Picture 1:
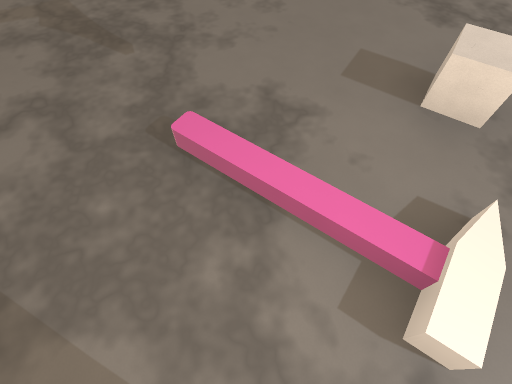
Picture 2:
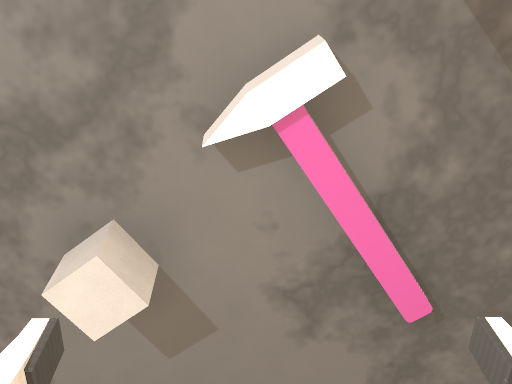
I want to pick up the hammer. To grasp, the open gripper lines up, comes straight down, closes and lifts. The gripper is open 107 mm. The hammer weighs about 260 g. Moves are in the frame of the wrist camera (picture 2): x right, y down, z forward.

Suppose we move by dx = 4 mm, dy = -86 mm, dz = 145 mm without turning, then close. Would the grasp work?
Yes
